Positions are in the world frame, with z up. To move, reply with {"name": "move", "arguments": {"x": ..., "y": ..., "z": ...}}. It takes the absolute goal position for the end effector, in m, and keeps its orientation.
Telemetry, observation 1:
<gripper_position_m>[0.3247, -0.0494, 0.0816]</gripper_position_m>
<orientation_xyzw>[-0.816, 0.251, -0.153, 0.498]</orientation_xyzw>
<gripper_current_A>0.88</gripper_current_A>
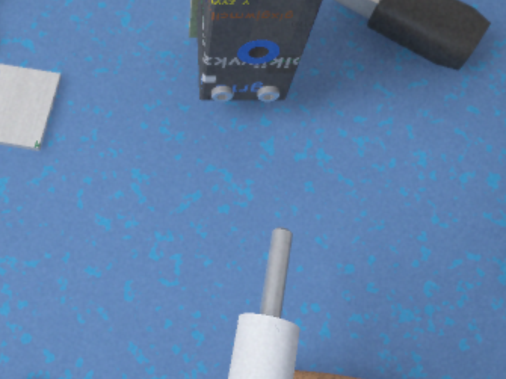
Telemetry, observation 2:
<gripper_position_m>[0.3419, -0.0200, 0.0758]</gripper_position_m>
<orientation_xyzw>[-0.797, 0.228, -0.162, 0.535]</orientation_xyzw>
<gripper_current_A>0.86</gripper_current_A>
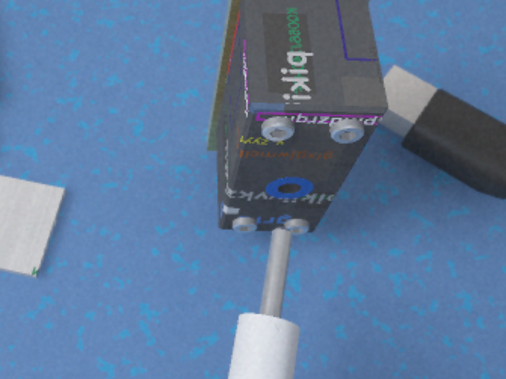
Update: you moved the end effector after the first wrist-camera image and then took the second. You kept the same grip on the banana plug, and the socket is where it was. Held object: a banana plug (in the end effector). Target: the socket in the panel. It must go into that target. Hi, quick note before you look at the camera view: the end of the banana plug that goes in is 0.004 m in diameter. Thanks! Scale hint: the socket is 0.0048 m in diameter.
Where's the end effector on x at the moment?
0.3419

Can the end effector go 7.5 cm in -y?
{"name": "move", "arguments": {"x": 0.3419, "y": -0.0950, "z": 0.0758}}

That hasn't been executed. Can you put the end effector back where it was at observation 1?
{"name": "move", "arguments": {"x": 0.3247, "y": -0.0494, "z": 0.0816}}
